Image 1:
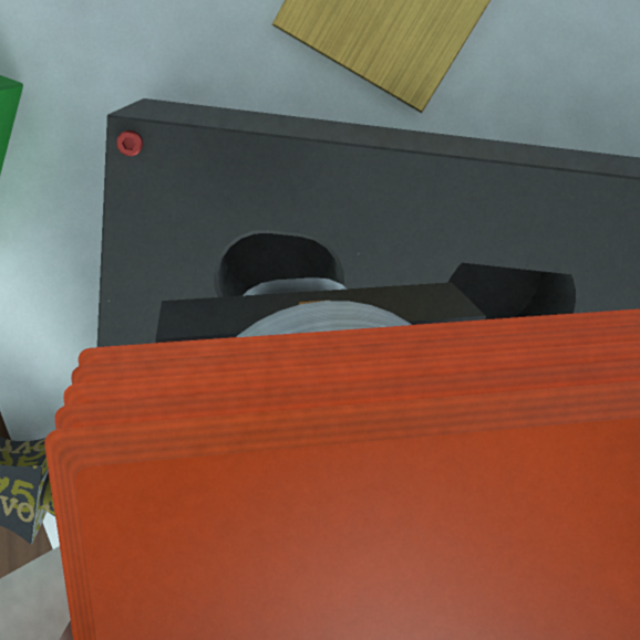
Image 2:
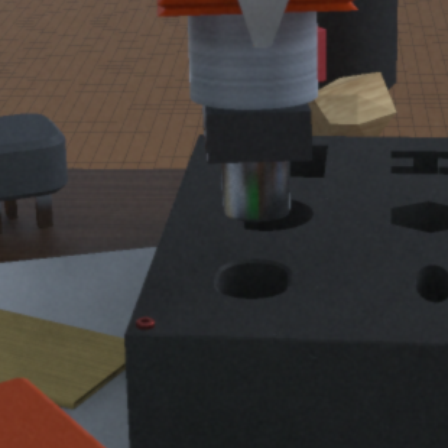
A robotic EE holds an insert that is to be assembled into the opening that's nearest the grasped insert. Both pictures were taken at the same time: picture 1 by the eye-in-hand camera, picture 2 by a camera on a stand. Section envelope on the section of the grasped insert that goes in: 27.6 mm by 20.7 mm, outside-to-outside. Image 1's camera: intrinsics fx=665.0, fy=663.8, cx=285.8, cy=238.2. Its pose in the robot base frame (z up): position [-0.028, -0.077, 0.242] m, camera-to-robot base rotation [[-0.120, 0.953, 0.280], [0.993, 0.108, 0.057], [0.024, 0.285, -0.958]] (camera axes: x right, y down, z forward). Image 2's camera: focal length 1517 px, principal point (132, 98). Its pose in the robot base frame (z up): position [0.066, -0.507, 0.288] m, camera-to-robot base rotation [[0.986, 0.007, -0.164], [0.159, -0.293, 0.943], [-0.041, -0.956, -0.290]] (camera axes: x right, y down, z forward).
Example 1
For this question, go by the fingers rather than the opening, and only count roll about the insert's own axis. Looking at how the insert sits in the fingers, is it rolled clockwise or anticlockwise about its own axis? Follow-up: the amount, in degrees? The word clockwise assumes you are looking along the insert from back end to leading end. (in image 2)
2 deg clockwise
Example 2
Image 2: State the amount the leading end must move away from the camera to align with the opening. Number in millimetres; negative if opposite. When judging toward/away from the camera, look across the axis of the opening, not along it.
-3
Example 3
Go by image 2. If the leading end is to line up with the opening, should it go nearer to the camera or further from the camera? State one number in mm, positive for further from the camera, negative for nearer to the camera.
-3
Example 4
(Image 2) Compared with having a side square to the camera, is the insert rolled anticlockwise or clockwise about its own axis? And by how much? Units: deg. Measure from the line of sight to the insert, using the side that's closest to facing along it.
3 deg anticlockwise
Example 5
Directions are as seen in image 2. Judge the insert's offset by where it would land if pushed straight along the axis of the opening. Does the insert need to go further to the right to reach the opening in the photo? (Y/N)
N
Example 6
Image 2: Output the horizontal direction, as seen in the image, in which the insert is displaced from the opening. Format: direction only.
right
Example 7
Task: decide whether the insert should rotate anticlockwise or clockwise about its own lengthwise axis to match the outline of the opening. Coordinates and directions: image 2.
Clockwise
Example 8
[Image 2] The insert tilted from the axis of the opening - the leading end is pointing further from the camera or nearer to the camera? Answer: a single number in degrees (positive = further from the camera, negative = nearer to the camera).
-5
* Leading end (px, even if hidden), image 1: (295, 323)
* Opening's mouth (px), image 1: (279, 280)
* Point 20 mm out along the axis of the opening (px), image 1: (280, 313)
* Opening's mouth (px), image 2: (253, 278)
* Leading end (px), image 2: (256, 209)
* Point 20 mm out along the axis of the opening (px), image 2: (251, 218)
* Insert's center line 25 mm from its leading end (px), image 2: (254, 131)
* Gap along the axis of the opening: 22 mm
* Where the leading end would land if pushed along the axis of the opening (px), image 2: (257, 274)
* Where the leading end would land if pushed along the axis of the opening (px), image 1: (291, 286)
